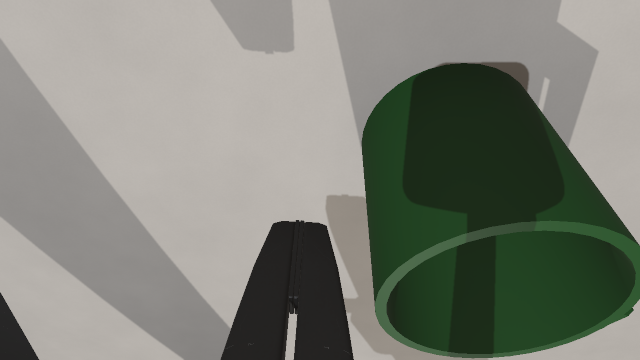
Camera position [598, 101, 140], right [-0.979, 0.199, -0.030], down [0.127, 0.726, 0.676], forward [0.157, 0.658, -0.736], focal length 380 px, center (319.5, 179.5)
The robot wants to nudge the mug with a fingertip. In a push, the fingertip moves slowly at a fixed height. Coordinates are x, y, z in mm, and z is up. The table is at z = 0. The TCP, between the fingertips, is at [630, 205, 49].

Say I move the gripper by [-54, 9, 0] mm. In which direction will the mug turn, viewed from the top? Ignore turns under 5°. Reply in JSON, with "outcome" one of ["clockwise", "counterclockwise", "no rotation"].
{"outcome": "no rotation"}

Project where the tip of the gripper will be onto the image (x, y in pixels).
[450, 228]

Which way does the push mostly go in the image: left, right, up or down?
right

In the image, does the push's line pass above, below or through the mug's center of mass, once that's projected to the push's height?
Through it

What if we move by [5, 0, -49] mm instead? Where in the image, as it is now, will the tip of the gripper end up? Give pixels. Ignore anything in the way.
[296, 148]

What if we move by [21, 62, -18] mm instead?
[290, 282]

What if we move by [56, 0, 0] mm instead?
[159, 244]

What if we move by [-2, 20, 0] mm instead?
[316, 261]

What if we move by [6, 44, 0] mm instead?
[309, 294]

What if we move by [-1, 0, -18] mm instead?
[305, 194]

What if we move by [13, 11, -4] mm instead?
[274, 243]

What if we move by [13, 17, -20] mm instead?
[283, 222]
